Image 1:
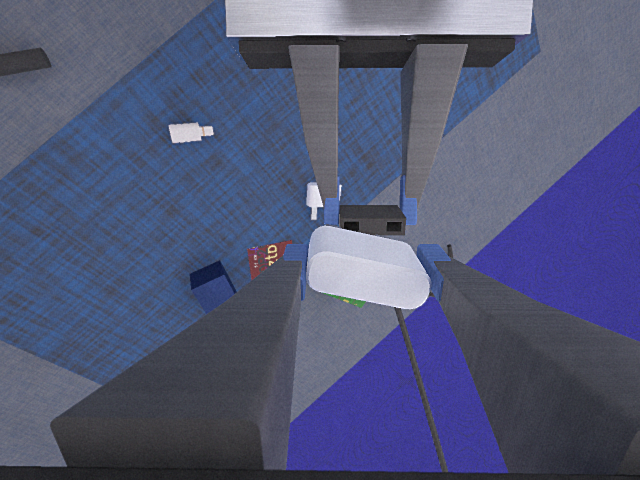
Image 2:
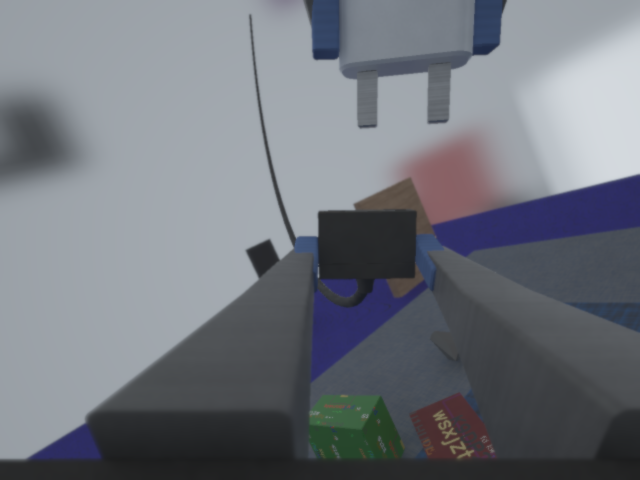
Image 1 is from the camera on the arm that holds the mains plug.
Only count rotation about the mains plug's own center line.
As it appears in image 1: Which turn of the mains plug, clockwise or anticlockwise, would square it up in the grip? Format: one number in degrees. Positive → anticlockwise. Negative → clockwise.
+13
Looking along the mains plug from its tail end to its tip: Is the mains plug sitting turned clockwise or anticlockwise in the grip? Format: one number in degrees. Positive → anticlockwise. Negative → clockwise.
-13
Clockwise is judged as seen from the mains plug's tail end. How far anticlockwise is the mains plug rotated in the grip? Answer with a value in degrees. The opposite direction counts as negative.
-13
